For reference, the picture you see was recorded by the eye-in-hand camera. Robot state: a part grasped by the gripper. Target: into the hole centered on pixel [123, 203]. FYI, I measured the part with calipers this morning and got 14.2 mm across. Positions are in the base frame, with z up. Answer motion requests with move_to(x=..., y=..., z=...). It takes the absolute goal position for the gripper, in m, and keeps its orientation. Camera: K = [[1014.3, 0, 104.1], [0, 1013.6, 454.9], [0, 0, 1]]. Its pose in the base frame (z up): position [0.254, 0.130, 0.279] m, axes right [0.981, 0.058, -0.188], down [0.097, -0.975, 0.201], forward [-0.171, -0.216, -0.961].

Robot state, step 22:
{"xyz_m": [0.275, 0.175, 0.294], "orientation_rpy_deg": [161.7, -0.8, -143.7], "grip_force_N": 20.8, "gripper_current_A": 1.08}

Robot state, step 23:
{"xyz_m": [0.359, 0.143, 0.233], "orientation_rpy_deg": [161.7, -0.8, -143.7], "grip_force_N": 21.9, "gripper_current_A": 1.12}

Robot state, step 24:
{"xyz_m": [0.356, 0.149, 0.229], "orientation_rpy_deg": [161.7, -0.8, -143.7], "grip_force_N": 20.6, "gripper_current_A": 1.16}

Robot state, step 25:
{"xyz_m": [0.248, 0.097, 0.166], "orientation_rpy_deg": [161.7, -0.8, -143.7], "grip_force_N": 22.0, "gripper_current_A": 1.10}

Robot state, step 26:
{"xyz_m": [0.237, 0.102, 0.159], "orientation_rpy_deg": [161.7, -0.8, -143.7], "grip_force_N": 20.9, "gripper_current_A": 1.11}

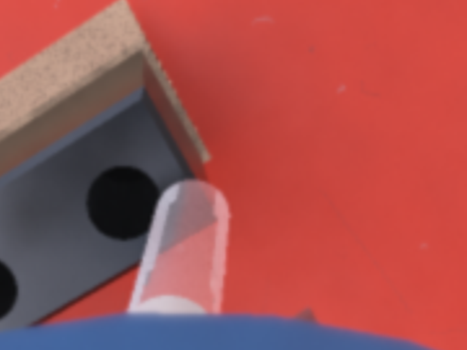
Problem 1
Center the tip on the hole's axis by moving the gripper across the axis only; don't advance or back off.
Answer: move_to(x=0.224, y=0.103, z=0.162)
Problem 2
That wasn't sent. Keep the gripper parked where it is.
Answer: move_to(x=0.237, y=0.102, z=0.159)
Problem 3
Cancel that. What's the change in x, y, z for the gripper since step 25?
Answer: [-0.011, 0.005, -0.007]
